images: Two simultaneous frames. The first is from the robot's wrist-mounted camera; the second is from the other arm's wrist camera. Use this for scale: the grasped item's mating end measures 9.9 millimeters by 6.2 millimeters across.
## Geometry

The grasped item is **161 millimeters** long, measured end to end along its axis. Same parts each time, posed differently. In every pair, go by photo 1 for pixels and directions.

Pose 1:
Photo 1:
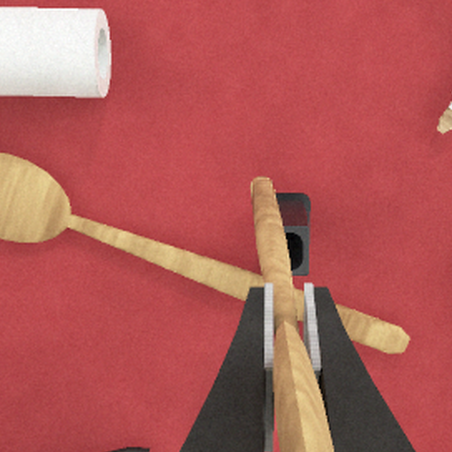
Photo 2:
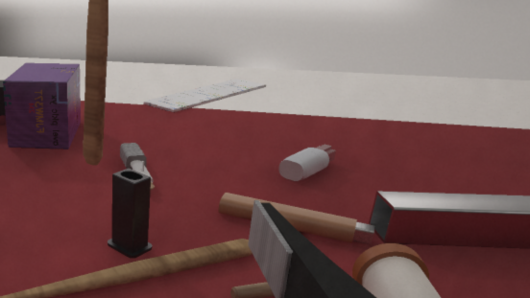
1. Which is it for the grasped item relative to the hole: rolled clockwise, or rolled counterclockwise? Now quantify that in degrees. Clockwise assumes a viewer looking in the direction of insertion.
Counterclockwise, 10°
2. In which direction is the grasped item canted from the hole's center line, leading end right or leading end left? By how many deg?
Left, 3°
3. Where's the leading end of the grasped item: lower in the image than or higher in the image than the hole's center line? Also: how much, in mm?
Higher, 18.2 mm
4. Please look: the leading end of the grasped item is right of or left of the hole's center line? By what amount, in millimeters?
Left, 7.7 mm
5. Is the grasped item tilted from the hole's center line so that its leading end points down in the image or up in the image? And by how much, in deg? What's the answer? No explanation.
Up, 1°
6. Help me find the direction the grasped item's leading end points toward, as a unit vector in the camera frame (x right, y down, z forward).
[-0.04, -0.29, 0.96]
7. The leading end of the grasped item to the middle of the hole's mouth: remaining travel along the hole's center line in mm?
2.5 mm

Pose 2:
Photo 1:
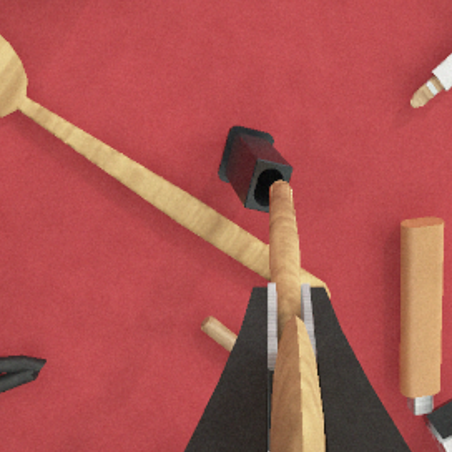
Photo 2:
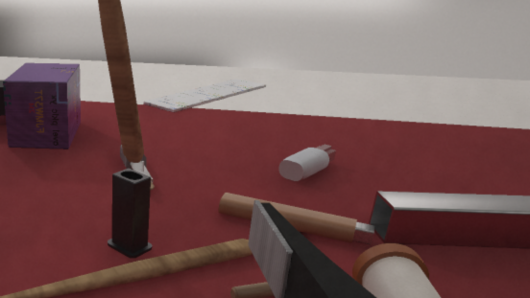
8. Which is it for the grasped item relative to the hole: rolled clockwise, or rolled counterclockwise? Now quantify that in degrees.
Counterclockwise, 16°
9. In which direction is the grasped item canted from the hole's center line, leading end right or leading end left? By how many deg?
Right, 12°
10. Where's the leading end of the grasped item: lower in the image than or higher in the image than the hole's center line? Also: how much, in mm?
Lower, 0.5 mm
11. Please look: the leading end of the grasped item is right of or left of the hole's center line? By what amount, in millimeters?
Right, 1.9 mm
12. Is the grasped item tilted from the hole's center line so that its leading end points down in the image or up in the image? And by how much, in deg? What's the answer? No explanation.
Down, 5°
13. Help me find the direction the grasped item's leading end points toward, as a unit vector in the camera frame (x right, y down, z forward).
[0.00, -0.28, 0.96]
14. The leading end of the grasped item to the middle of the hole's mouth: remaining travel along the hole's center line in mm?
6.7 mm

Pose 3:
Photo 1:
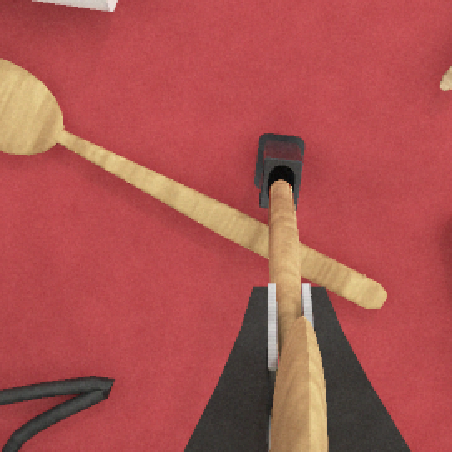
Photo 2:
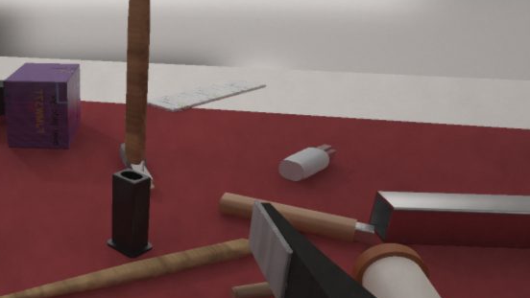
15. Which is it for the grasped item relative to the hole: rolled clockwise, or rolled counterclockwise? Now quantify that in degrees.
Counterclockwise, 3°
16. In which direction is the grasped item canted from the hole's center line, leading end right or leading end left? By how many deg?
0°
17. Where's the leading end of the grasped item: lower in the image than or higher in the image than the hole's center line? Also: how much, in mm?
Lower, 1.7 mm
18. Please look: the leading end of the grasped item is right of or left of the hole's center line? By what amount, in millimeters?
Left, 0.2 mm
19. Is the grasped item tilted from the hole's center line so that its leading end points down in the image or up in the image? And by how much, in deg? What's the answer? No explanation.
0°
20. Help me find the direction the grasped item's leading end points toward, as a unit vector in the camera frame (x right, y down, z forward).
[0.00, -0.28, 0.96]
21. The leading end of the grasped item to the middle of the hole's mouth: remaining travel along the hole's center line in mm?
6.7 mm

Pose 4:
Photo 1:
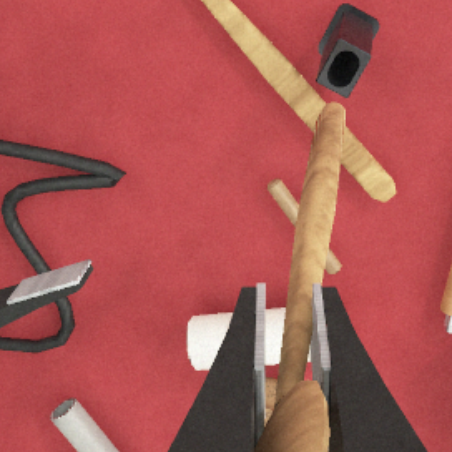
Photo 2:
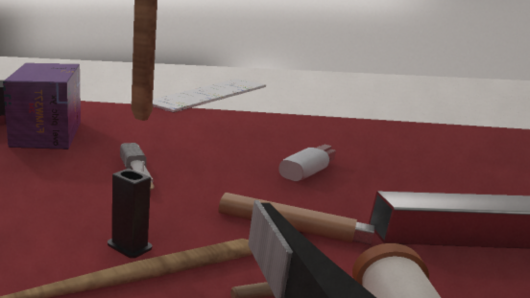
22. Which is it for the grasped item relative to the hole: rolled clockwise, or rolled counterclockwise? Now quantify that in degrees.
Counterclockwise, 1°
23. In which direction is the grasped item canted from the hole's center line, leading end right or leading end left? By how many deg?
0°
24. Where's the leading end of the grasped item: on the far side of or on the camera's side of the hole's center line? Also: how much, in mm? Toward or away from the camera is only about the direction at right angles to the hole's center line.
Far side, 4.4 mm
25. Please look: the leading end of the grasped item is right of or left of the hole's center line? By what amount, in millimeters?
Left, 1.2 mm
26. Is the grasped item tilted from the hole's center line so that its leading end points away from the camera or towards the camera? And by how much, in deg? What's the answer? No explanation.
0°
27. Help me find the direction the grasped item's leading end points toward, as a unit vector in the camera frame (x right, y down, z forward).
[0.12, -0.49, 0.87]
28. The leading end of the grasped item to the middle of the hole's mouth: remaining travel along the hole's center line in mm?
27.6 mm

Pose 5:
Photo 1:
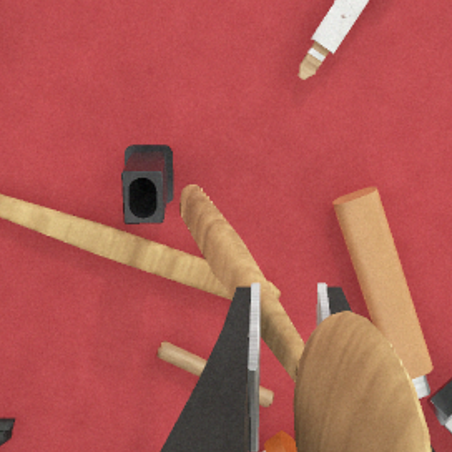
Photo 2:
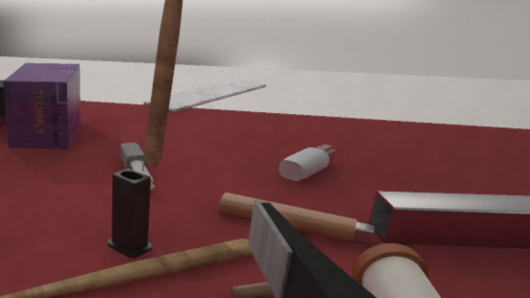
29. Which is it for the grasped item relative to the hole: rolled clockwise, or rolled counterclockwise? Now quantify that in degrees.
Clockwise, 10°
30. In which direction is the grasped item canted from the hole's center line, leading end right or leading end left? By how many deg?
Left, 8°
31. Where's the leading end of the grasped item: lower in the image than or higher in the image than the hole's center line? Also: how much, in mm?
Lower, 0.4 mm
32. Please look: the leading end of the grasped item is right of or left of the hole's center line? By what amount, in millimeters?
Right, 12.7 mm
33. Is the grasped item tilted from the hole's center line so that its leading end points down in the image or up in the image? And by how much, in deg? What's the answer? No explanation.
0°
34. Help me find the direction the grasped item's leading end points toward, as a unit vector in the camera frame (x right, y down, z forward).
[-0.22, -0.26, 0.94]
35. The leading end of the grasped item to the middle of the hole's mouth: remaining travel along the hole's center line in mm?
1.6 mm
